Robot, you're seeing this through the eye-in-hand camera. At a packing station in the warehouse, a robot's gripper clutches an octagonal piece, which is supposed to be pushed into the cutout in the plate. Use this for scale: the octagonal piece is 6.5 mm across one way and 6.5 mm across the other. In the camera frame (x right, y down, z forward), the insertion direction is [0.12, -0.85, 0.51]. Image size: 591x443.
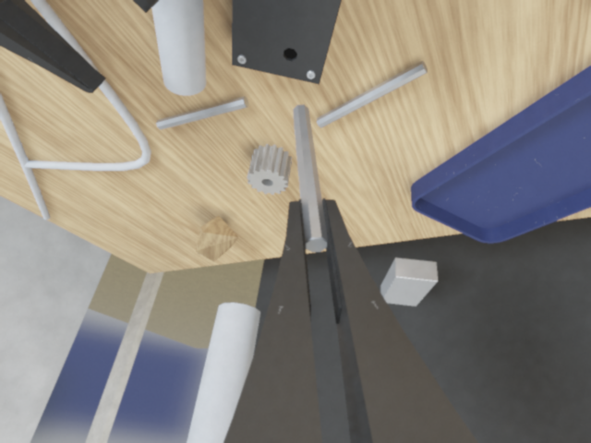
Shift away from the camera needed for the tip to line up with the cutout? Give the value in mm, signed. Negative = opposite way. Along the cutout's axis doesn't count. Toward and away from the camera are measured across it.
6.6
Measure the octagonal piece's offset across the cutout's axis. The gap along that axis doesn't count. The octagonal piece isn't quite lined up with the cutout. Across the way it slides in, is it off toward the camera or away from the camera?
toward
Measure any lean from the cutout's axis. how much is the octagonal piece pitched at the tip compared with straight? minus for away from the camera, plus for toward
-12°
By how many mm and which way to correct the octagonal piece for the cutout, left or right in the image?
9.4 mm left
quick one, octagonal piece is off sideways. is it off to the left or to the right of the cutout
to the right
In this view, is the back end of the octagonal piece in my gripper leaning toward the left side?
No
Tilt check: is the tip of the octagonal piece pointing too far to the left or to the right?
left
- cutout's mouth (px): [290, 54]
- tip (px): [300, 111]
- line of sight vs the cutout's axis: 35°
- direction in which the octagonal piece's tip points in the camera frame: [-0.05, -0.74, 0.67]
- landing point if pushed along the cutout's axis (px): [311, 46]
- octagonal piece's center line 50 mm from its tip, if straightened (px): [283, 212]
